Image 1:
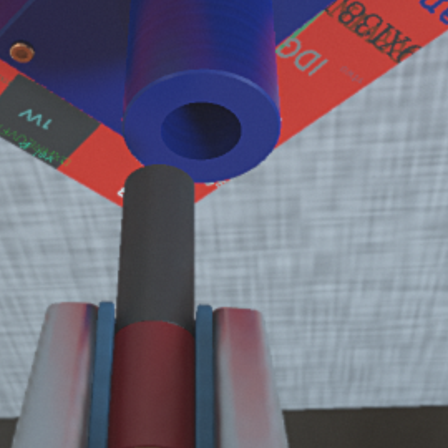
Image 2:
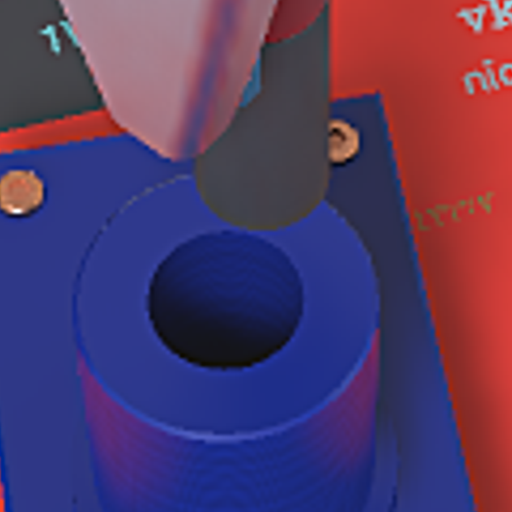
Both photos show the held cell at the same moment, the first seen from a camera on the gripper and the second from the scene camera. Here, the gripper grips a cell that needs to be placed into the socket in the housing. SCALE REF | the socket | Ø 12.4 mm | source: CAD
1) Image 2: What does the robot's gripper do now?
Move the cell 3.3 mm left and 5.2 mm toward the camera. Then slide it straight in.
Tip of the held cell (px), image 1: (159, 186)
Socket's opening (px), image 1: (201, 131)
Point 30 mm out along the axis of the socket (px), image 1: (201, 293)
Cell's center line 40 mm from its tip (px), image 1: (151, 436)
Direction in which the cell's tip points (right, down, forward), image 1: [0.03, -0.80, 0.60]
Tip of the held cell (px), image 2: (262, 173)
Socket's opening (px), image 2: (225, 299)
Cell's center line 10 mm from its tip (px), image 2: (260, 106)
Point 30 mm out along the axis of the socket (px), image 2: (215, 100)
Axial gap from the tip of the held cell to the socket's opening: 10.4 mm
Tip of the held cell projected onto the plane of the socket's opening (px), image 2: (264, 239)
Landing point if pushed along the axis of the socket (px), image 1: (161, 135)
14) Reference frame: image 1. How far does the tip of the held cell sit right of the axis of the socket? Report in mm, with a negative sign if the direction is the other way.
-6.1
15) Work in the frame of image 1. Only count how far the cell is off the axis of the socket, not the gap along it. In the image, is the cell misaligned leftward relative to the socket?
Yes
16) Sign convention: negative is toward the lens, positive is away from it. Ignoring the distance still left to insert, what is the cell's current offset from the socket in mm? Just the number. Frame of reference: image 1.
0.9
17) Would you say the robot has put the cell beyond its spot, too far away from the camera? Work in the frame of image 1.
Yes
